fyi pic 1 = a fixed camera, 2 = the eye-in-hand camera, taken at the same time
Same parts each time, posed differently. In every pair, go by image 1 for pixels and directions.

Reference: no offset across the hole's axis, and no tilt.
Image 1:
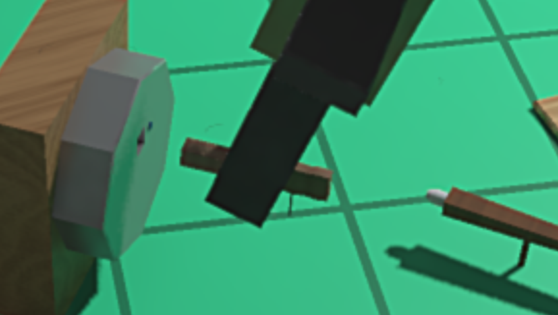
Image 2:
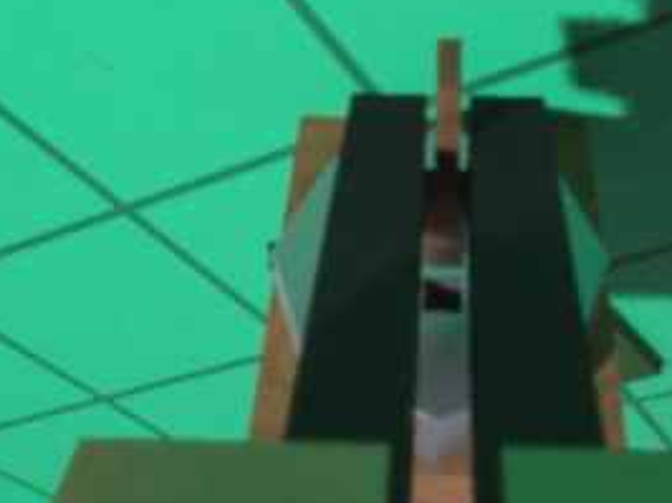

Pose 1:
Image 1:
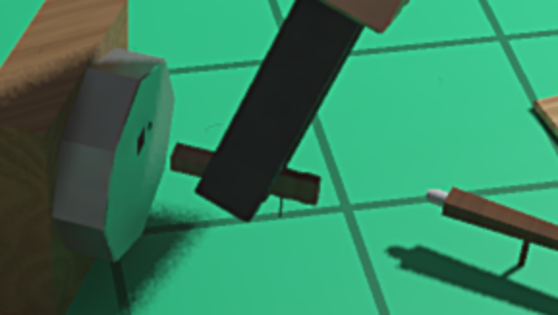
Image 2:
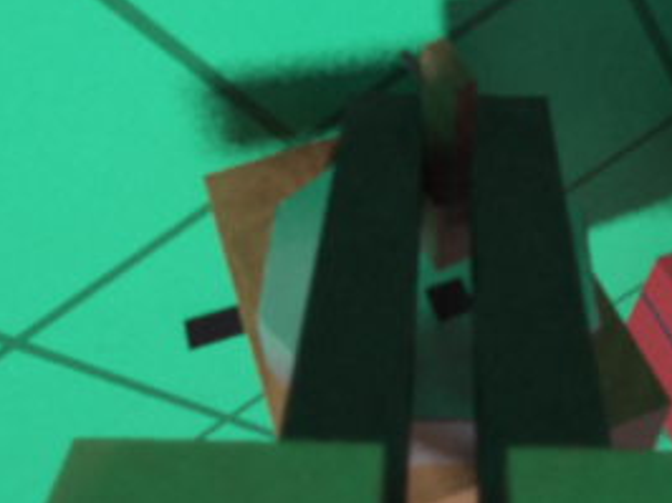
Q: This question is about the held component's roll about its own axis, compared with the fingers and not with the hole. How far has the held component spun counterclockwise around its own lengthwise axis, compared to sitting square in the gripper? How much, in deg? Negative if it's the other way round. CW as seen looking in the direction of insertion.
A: +28
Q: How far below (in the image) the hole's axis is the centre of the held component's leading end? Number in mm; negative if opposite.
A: +1.6
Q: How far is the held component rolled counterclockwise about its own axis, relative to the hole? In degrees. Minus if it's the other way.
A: +4
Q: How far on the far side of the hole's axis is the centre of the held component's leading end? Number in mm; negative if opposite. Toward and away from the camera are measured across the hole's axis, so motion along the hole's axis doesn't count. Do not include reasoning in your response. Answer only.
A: +1.5
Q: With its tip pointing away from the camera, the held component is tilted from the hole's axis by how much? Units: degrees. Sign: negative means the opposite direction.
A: 0
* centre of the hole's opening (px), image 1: (141, 141)
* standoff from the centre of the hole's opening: 7.6 mm

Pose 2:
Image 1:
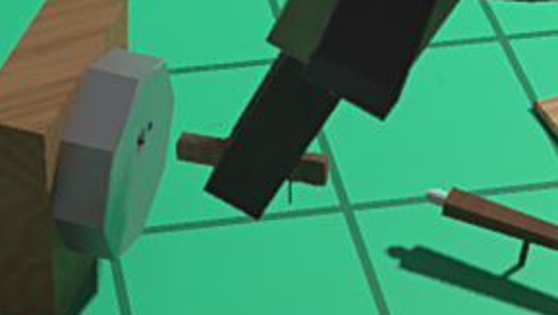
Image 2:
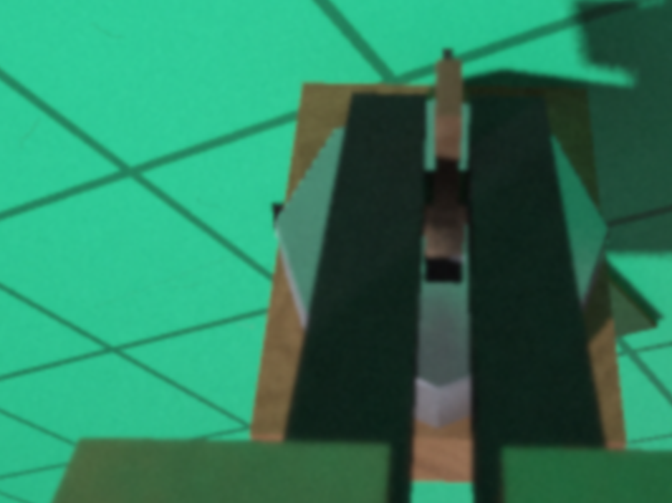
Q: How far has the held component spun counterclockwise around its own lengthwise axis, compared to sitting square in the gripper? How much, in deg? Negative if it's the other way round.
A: +1
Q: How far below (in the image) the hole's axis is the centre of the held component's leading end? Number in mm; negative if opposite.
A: -1.0
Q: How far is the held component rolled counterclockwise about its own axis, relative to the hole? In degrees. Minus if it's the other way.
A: +1
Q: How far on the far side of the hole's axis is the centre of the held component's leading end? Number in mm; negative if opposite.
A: -0.9
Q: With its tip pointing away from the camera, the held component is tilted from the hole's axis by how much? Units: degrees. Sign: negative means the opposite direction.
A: +3
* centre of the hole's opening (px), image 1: (141, 141)
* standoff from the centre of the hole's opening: 8.9 mm

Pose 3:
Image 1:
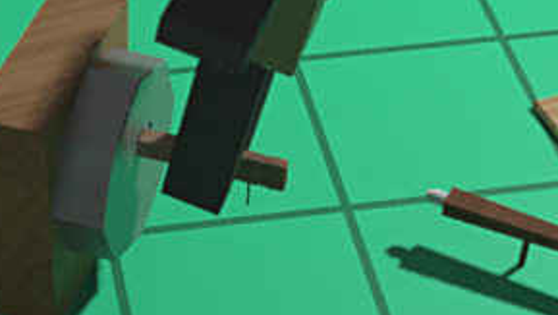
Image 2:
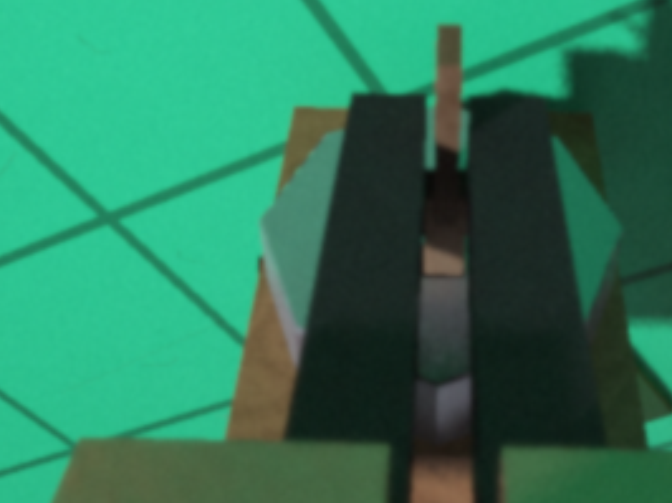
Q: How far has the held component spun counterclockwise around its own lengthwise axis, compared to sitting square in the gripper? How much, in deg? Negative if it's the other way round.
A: 0
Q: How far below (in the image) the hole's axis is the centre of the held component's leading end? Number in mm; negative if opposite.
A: +0.1
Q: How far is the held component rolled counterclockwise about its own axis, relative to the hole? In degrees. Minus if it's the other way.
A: 0
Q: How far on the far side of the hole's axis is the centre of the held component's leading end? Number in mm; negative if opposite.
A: -0.1
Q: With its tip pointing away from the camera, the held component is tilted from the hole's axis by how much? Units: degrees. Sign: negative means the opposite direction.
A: 0
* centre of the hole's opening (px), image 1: (141, 141)
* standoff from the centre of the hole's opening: 0.2 mm
